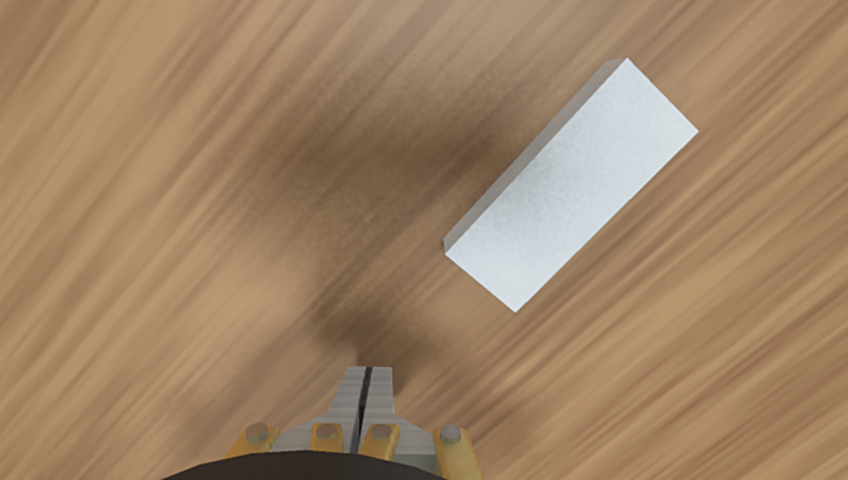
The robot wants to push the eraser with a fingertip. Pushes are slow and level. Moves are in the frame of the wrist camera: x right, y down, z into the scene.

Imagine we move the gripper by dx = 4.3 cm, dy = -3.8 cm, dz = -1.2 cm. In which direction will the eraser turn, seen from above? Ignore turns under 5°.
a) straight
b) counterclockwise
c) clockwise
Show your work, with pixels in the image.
The push goes from (369, 394) to (532, 262).
In the image, it goes mostly right.
The center of mass is at (559, 189).
The push's line passes below the center of mass.
Pushing right, below the center of mass, turns it counterclockwise.
Answer: b
